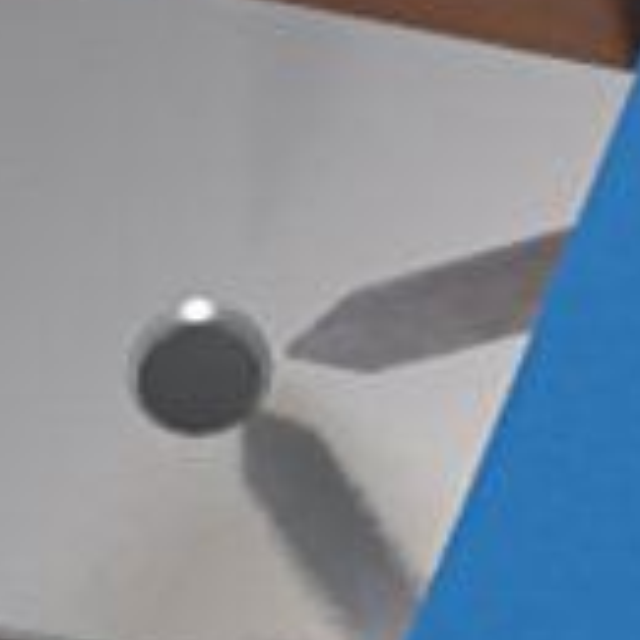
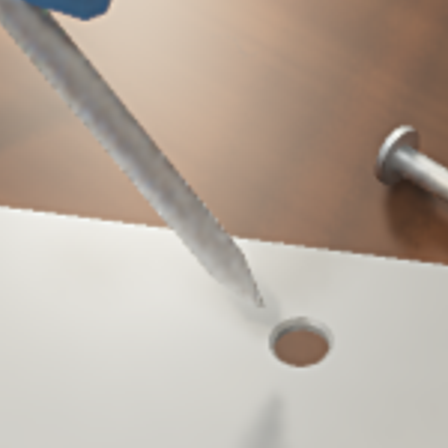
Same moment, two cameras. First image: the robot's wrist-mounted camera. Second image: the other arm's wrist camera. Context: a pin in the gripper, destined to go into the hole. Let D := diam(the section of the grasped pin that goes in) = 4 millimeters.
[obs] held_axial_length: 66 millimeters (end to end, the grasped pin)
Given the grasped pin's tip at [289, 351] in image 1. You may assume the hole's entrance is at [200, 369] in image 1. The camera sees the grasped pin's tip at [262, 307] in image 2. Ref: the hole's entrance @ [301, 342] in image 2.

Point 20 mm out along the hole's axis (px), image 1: [234, 161]
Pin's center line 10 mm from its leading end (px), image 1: [422, 315]
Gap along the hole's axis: 4.3 mm
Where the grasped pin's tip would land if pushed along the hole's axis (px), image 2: [264, 333]
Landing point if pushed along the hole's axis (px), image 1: [281, 392]
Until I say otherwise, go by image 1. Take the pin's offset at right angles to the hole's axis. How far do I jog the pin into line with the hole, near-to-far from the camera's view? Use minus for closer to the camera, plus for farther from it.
+0.7 mm
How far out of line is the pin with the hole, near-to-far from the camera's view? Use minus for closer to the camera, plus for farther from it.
-0.7 mm
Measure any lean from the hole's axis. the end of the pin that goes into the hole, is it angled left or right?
left
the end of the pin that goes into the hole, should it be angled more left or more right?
right
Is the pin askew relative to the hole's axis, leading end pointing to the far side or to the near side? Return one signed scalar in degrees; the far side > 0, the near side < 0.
+10
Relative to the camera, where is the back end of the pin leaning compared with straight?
Toward the camera
